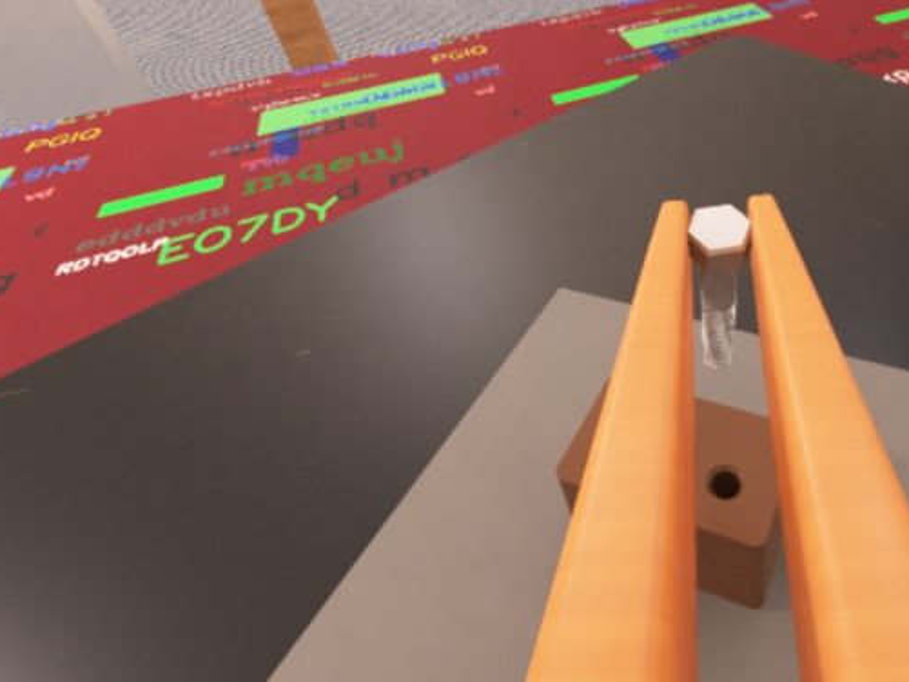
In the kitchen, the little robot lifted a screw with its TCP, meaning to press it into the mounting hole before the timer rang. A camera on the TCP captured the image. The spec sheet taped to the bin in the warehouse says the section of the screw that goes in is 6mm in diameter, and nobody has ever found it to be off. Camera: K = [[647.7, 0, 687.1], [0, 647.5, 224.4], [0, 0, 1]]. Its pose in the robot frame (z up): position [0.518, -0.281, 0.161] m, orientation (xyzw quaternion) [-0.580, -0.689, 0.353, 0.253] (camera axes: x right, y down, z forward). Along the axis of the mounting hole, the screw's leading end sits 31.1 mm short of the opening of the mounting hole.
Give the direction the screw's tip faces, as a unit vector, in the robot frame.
[-0.15, -0.06, -0.99]

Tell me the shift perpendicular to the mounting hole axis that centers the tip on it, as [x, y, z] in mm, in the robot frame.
[7.8, 1.8, 0.0]

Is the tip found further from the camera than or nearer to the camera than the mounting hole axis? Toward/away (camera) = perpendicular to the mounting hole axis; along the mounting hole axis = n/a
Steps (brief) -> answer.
Tip at [718, 356], mounting hole at [725, 482]
Gap along the axis ≈ 31.1 mm
Pushed straight in, it lands at [722, 448]
Its miss has a component of 33.9 px further from the camera
Scale that way ≈ 4.26 px/mm
Offset = 33.9 / 4.26 = 8.0 mm
=> Further

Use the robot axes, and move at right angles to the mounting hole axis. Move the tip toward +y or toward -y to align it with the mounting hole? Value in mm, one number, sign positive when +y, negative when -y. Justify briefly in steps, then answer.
Move to the right ≈ 0.3 mm, along [-0.20, 0.98, 0.00]
Move further from the camera ≈ -8.0 mm, along [-0.98, -0.20, 0.00]
y: 0.3 × 0.98 + -8.0 × -0.2 = 1.9 mm
=> 1.9

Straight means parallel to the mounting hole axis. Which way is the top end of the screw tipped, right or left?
It's tipped right.

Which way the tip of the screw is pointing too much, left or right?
It points too much to the left.

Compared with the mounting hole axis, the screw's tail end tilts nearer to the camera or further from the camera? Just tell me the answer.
Nearer

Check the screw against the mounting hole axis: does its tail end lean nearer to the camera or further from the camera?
Nearer

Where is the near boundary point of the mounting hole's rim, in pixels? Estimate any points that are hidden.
[726, 497]

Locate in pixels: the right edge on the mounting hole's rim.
[741, 481]

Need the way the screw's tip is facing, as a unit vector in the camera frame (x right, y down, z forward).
[0.03, 0.67, 0.74]
